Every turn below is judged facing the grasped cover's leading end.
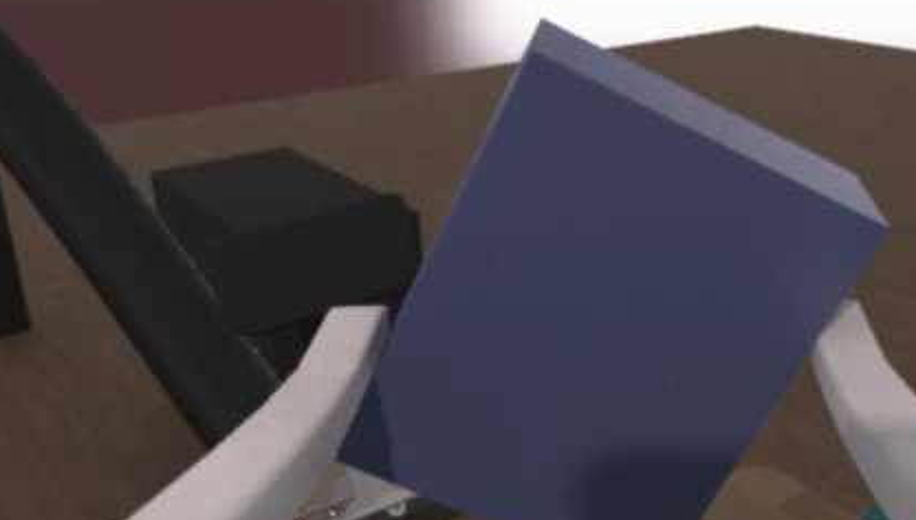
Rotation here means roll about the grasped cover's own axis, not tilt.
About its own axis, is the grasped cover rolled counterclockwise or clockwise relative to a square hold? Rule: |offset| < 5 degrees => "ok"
Counterclockwise
